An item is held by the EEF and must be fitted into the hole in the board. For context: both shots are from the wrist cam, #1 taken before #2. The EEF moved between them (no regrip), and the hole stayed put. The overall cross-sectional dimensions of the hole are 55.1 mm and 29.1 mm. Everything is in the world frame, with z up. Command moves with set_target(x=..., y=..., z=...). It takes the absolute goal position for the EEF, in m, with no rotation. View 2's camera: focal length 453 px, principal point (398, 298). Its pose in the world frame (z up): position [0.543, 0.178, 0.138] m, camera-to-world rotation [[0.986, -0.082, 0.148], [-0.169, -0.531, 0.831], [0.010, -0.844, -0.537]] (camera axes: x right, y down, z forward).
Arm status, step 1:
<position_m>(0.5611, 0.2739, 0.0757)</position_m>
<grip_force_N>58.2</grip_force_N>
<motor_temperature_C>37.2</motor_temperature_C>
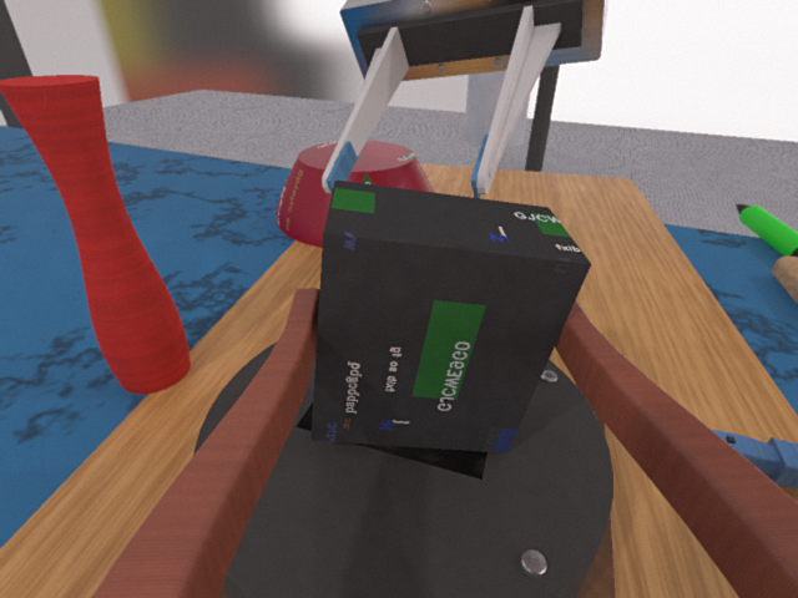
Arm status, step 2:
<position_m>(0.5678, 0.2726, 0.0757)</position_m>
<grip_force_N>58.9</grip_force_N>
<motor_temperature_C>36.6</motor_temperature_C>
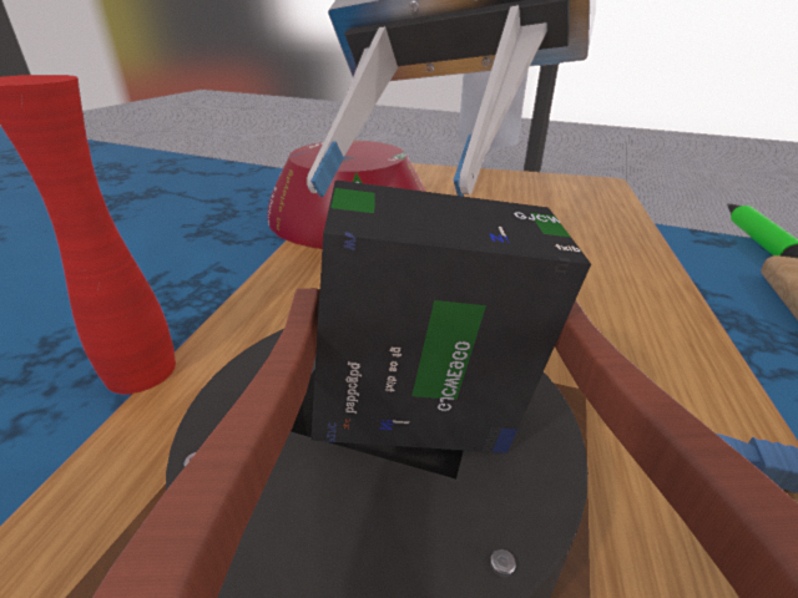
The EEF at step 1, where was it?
(0.5611, 0.2739, 0.0757)
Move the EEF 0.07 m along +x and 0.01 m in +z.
set_target(x=0.6378, y=0.2726, z=0.0857)
